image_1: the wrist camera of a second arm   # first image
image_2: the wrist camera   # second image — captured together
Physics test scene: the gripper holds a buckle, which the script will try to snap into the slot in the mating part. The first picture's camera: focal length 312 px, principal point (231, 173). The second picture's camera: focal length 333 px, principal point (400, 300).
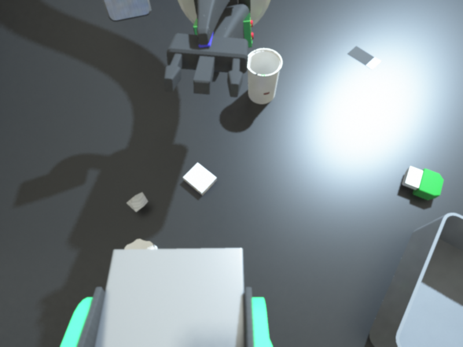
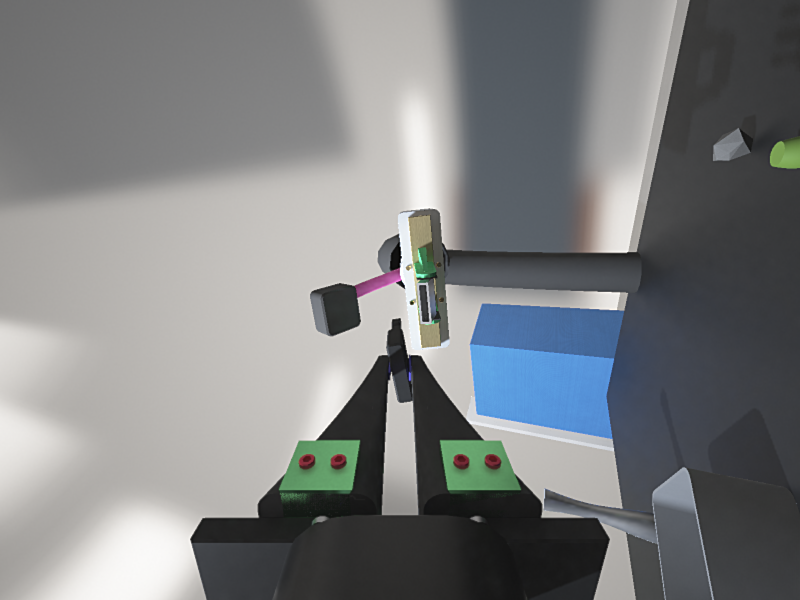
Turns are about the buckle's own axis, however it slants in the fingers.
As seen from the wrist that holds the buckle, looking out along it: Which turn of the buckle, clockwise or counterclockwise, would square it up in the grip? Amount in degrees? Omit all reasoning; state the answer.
clockwise, 10 deg
